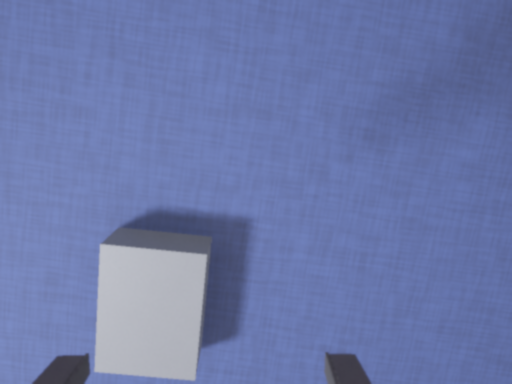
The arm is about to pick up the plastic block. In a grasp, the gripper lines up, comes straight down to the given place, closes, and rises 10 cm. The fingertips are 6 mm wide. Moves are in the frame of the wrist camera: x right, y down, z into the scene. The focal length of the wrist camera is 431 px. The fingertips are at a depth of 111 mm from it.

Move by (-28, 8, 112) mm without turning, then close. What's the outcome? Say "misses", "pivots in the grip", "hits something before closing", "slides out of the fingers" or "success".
hits something before closing

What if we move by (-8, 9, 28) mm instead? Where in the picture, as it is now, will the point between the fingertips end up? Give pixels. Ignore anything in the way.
(192, 356)
